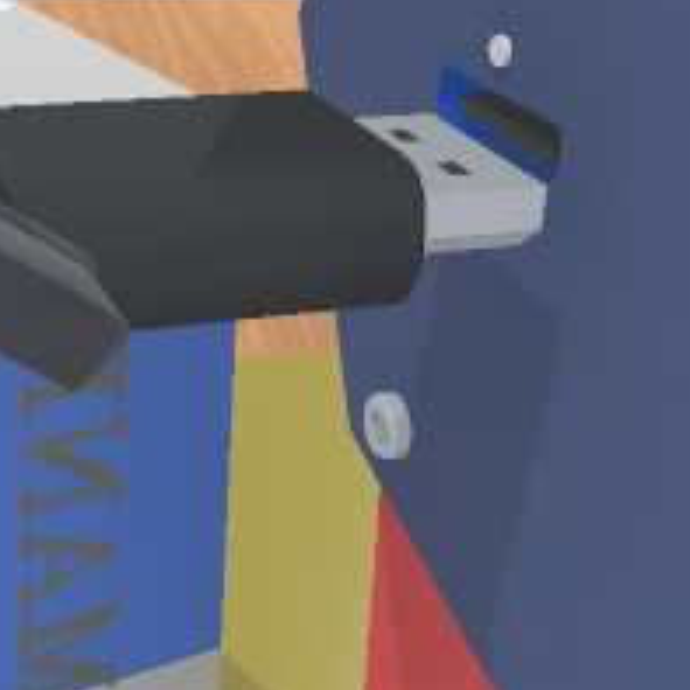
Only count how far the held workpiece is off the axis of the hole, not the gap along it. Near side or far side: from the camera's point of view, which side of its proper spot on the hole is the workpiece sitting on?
Near side
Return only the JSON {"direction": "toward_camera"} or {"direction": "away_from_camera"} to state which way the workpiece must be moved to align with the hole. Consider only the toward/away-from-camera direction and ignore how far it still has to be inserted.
{"direction": "away_from_camera"}
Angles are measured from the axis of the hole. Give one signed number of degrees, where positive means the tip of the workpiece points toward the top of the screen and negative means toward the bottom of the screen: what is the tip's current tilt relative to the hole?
-3
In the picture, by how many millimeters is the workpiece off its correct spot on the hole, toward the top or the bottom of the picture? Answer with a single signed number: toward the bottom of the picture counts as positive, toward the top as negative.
+3.2 mm
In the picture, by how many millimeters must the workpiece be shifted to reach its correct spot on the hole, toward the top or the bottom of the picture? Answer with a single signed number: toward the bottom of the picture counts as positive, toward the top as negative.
-3.2 mm
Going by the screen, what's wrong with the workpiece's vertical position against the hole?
It's low
